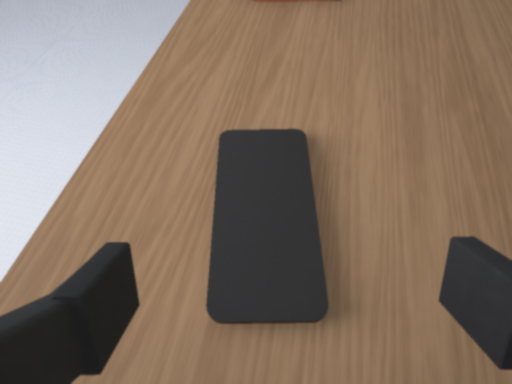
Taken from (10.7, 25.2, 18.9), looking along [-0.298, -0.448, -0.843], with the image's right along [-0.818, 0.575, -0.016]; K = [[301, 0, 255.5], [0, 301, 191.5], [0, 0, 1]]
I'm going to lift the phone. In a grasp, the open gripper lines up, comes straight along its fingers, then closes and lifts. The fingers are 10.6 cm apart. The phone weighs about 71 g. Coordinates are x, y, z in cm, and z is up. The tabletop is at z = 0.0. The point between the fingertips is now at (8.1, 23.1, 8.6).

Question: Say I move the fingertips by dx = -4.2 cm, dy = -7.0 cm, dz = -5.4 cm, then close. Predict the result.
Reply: The fingers miss it, and close on air.

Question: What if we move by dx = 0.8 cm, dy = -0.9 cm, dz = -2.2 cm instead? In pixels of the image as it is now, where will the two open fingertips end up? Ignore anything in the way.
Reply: (127, 283) and (385, 279)

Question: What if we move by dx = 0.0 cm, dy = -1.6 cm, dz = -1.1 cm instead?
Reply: (130, 251) and (395, 247)

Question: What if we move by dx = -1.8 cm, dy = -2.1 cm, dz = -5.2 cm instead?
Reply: (185, 252) and (382, 249)
